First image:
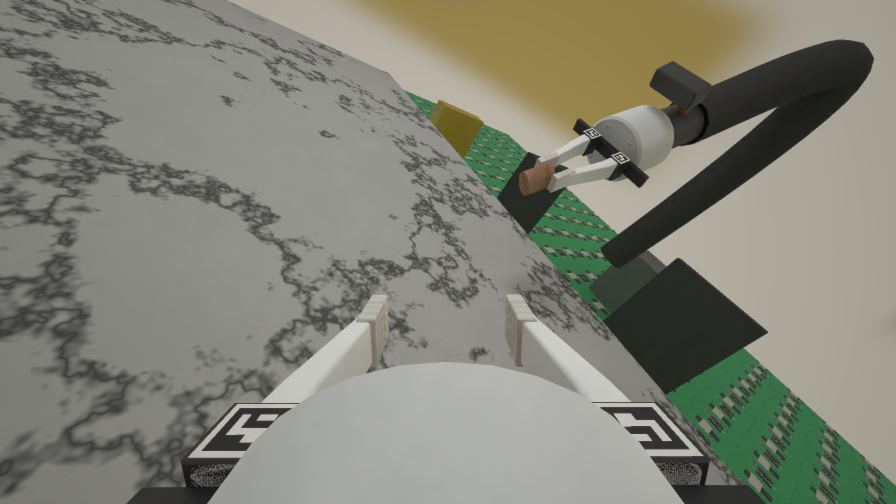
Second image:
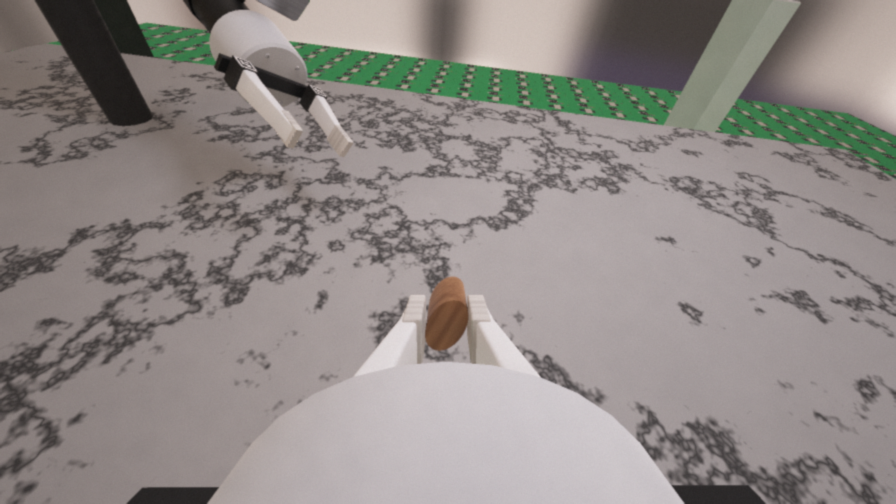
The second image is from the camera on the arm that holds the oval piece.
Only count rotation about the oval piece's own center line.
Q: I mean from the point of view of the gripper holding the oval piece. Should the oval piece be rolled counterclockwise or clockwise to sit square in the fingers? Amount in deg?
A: 28 degrees counterclockwise
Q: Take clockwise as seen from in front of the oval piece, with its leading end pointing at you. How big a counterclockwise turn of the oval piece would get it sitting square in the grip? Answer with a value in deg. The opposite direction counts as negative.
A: -28
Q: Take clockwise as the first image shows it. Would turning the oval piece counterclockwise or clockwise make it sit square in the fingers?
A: Clockwise
